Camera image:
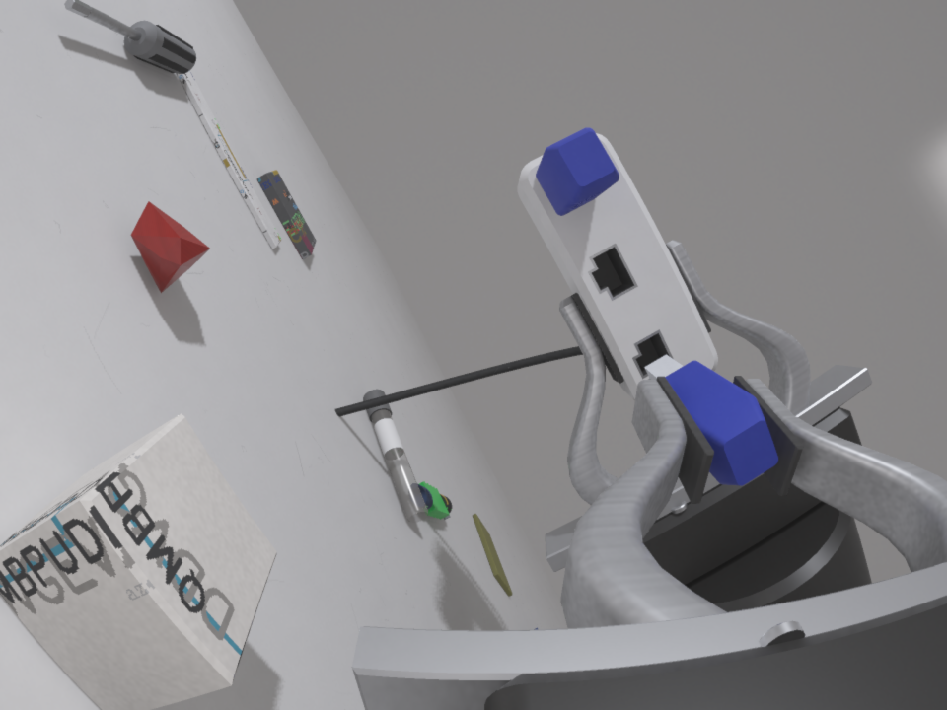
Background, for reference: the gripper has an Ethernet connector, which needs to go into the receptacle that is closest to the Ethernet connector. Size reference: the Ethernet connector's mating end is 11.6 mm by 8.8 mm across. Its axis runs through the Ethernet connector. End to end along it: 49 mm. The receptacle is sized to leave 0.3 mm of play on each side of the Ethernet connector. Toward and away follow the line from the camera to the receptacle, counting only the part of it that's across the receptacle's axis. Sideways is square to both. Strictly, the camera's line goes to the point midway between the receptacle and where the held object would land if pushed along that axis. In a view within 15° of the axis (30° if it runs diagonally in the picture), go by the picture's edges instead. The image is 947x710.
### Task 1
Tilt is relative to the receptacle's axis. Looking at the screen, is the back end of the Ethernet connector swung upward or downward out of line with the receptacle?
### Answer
downward

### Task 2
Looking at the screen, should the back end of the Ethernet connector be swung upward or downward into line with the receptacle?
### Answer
upward

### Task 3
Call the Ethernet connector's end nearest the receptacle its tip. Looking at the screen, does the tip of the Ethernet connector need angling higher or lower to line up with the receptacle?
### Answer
Lower

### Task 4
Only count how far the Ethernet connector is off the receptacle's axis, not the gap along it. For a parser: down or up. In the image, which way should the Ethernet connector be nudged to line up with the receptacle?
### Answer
up

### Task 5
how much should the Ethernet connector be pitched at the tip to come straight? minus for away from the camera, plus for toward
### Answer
-4°

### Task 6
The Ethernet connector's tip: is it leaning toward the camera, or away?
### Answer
toward
